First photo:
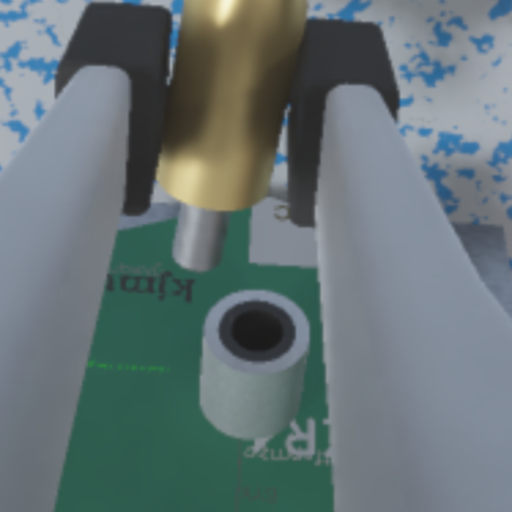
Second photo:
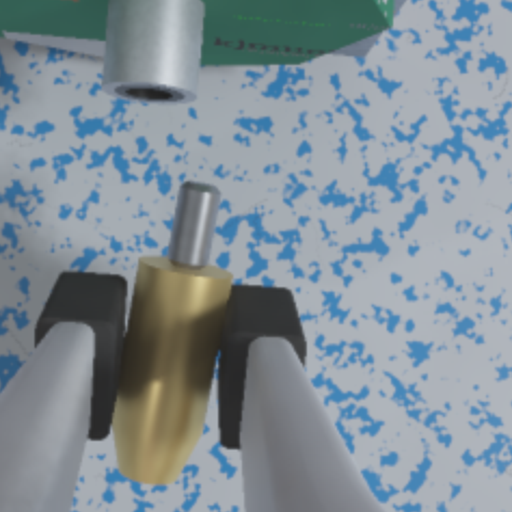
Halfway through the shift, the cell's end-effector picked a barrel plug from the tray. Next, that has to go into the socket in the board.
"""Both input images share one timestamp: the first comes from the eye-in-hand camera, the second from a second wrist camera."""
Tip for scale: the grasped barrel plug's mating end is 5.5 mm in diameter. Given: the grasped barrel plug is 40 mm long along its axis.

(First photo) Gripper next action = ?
Tilt the barrel plug's rear end 5.7° to the left and 12.2° nearer to the camera, pivoting on its leading end. Shift the barrel plug 0.76 cm to the right. Then guide it straight in.
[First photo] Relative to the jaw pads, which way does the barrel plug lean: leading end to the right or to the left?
left
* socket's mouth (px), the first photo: (257, 330)
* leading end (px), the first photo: (195, 261)
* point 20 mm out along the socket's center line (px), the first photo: (270, 207)
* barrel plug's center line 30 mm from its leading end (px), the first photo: (243, 18)
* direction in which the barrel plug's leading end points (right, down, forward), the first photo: [-0.20, 0.90, 0.39]
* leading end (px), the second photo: (201, 183)
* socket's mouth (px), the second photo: (149, 93)
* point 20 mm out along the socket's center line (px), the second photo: (136, 248)
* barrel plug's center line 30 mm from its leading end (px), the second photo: (160, 405)
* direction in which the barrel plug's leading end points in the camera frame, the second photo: [0.19, -0.97, -0.15]
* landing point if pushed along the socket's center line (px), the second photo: (208, 98)
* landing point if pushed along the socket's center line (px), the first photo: (191, 327)
